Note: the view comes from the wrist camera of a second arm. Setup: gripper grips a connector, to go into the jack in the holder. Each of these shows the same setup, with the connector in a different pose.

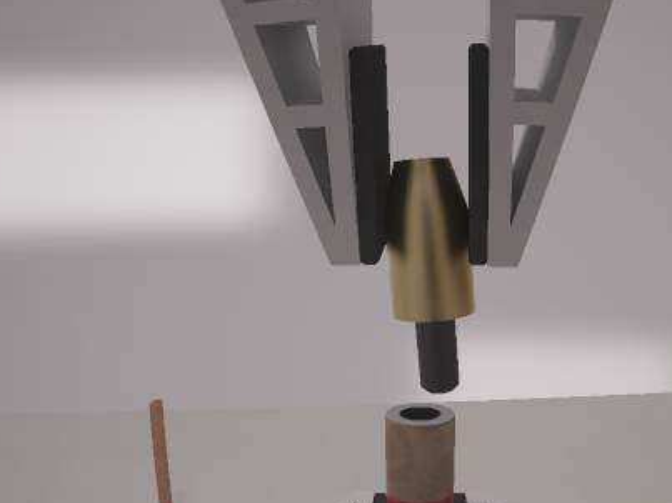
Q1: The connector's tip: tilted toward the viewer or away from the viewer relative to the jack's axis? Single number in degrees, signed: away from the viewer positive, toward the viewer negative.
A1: 2
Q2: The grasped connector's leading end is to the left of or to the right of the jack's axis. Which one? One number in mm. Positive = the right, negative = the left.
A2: 3
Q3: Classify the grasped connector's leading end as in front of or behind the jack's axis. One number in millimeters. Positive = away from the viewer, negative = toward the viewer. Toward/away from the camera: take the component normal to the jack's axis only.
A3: -2
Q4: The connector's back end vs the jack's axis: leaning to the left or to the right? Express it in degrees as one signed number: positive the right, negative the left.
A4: -5
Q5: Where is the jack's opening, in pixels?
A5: (420, 413)
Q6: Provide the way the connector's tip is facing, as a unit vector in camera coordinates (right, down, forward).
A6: [0.08, 0.95, 0.30]

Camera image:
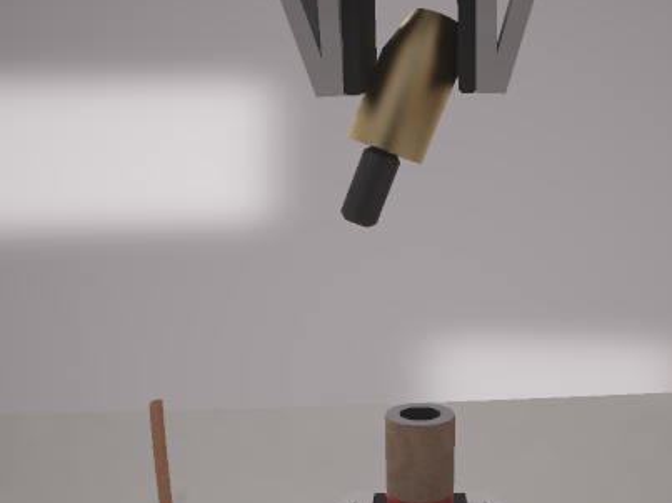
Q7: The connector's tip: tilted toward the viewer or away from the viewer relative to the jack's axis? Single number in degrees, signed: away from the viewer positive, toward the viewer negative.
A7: 4
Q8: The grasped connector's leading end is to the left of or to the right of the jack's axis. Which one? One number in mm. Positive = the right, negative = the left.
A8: -9
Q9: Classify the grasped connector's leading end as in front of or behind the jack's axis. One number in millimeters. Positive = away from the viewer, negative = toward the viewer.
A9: 4
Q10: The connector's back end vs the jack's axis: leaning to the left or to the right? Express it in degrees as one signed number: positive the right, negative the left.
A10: 21
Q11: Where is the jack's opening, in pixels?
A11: (420, 413)
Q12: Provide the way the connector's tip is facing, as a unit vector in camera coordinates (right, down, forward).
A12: [-0.36, 0.88, 0.29]

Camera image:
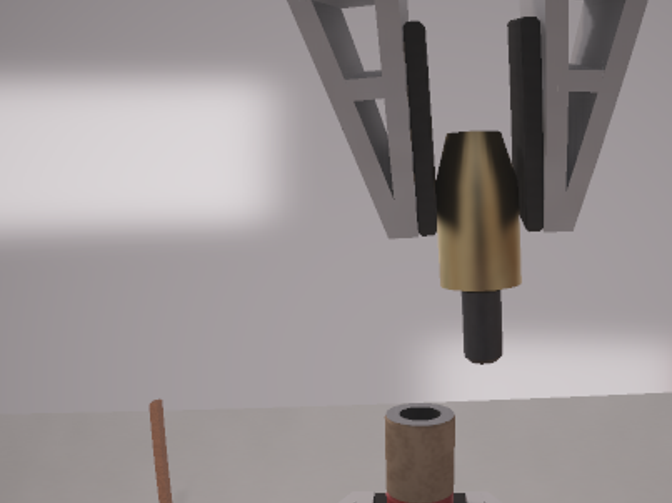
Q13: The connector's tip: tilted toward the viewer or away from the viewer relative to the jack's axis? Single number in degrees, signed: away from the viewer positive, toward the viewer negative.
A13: 2
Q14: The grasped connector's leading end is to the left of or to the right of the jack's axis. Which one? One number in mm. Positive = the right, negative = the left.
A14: 9
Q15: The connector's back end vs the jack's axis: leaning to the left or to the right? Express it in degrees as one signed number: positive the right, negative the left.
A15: -3
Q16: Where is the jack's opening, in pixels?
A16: (420, 413)
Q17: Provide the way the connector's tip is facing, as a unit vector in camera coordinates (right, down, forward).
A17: [0.06, 0.95, 0.31]

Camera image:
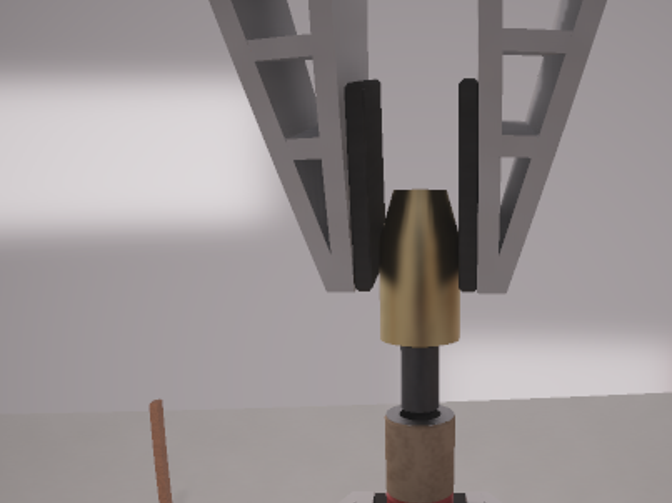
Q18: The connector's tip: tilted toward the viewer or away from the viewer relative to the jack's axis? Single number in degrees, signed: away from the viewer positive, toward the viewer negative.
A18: 0
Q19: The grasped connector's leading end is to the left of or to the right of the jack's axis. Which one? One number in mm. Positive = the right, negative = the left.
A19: 0
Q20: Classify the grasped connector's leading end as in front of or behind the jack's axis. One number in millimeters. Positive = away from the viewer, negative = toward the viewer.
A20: 0
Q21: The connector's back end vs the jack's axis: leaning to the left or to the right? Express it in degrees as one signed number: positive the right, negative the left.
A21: 0
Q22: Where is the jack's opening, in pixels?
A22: (420, 413)
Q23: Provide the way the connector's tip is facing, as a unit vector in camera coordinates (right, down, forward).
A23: [0.00, 0.96, 0.28]
